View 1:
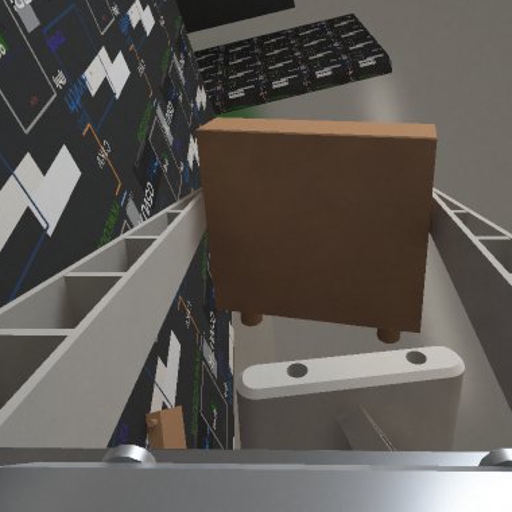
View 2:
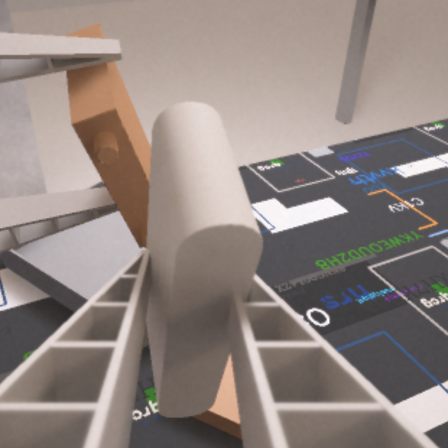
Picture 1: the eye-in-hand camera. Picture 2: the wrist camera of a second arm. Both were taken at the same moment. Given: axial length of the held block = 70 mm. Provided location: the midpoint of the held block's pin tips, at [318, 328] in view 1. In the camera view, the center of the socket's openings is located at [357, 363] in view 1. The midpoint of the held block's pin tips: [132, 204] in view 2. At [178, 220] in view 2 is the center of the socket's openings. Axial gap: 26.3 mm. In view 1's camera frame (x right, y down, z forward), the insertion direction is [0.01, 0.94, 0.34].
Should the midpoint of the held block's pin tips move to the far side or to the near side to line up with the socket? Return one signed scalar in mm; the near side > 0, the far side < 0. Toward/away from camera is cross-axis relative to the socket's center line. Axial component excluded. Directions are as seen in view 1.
-15.1
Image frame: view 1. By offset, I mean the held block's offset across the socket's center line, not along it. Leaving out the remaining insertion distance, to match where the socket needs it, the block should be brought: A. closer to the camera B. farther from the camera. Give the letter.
B
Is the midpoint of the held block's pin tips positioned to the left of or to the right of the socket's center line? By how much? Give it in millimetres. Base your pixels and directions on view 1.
left, 14.6 mm
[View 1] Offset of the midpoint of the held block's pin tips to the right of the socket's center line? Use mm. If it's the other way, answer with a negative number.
-14.6
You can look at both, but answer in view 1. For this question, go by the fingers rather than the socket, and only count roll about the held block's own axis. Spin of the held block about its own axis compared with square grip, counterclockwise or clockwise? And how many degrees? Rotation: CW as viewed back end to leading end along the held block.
clockwise, 11°
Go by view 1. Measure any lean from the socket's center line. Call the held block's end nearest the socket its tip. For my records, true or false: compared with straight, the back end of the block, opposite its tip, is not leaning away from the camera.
True
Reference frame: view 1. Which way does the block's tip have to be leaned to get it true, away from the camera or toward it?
Toward
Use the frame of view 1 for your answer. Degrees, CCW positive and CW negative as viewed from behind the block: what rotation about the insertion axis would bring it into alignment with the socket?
21°
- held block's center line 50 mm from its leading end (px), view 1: [316, 192]
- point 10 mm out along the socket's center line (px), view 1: [358, 342]
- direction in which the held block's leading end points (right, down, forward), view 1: [0.02, 0.93, 0.38]
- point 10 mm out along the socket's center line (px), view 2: [174, 197]
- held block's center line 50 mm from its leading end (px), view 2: [117, 124]
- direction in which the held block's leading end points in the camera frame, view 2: [0.20, 0.75, -0.63]
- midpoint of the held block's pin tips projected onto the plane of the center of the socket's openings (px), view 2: [139, 259]
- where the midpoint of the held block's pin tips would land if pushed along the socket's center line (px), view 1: [318, 390]
